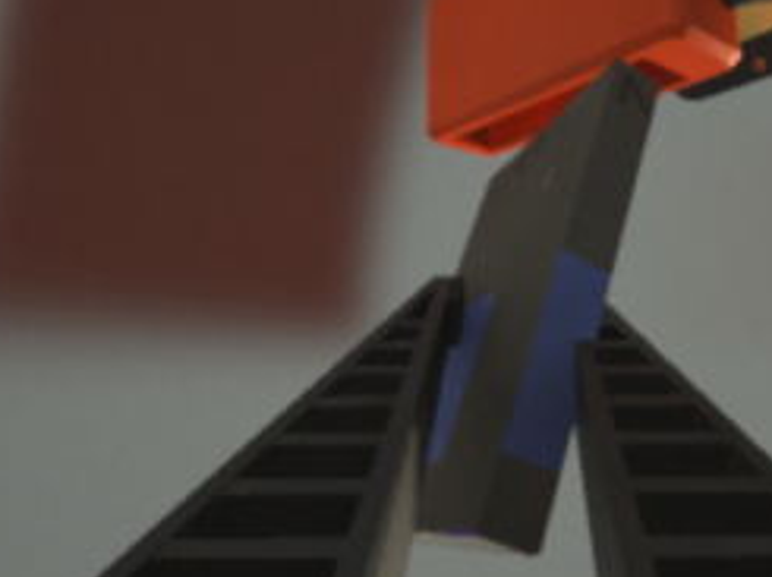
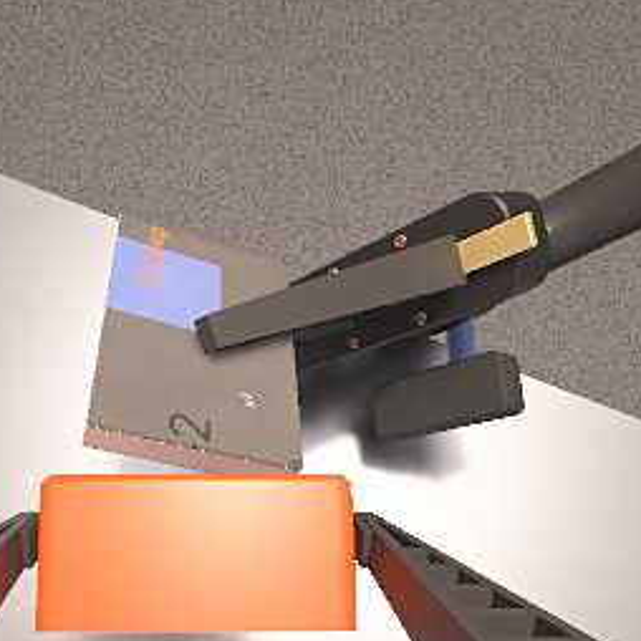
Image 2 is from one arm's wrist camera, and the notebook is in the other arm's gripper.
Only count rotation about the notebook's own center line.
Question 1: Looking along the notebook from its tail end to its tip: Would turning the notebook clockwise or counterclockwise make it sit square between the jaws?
Counterclockwise
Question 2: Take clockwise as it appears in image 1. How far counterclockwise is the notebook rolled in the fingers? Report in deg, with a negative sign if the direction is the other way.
-27
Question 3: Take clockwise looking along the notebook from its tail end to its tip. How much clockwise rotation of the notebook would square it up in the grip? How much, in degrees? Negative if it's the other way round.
-27
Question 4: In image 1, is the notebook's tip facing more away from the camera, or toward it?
Away
